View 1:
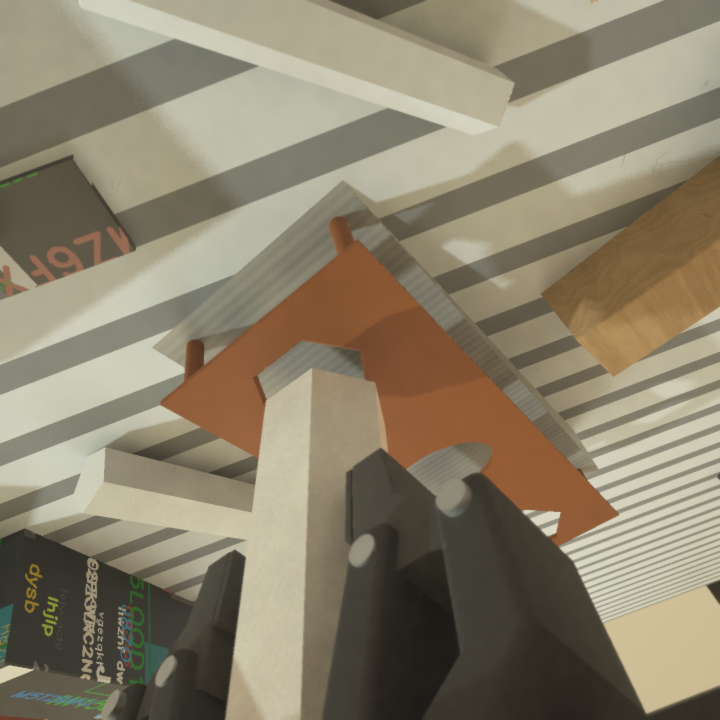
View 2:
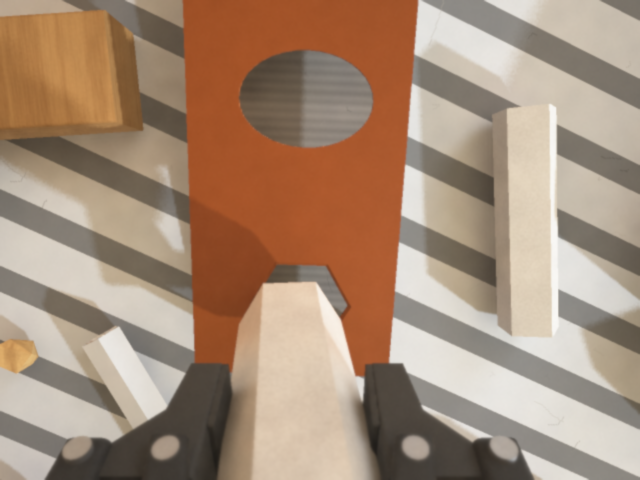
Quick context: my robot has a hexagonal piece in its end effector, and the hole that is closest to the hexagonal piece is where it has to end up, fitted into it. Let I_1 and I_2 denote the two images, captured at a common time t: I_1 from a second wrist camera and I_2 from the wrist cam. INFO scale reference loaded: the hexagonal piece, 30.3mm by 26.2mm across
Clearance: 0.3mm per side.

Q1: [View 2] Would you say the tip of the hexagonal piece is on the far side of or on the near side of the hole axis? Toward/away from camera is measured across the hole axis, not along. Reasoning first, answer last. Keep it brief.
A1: View 2: leading end at [290, 320], hole at [300, 305]
View 1: leading end at [327, 410], hole at [314, 386]
Let g be the gap along the axis, d the offset away from view 2's camera, and s the offset to the right in view 2
s ≈ -2.5 mm
In view 2 it looks 4.8 mm out along the axis: 0.38 g + 0.92 d + 0.02 s = 4.8
In view 1 it looks 6.4 mm out along the axis: 0.7 g - 0.63 d + 0.34 s = 6.4
Solving: g = 11.0 mm, d = 0.7 mm
Answer: Far side

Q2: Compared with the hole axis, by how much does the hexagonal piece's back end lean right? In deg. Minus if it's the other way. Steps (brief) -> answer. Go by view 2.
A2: Leading end at [290, 320]
50 mm back along its center line: [297, 451]
If it were straight, that would be at [273, 427]
The difference has a component of 27.2 px right
At about 5.11 px/mm, that's 27.2 / 5.11 = 5.3 mm
Its back end leans asin(5.3 / 50) = 6° that way, so its leading end points left
Answer: 6

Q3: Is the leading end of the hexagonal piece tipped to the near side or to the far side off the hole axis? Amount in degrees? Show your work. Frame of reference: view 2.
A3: Leading end at [290, 320]
50 mm back along its center line: [297, 451]
If it were straight, that would be at [273, 427]
The difference has a component of 23.5 px to the far side
At about 4.41 px/mm, that's 23.5 / 4.41 = 5.3 mm
Its back end leans asin(5.3 / 50) = 6° that way, so its leading end points to the near side
Answer: Near side, 6°

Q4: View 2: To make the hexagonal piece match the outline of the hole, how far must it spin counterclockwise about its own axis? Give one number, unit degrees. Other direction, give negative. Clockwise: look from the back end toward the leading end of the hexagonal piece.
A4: -2
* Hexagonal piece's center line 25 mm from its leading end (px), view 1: [327, 496]
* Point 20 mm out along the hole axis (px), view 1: [326, 445]
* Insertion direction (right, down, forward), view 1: [-0.18, -0.65, 0.74]
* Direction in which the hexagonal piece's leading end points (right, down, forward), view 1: [-0.03, -0.64, 0.77]
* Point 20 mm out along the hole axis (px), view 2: [297, 332]
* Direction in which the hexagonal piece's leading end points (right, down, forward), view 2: [-0.09, -0.35, 0.93]
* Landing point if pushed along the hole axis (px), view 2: [292, 306]
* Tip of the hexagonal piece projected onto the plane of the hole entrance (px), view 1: [320, 380]
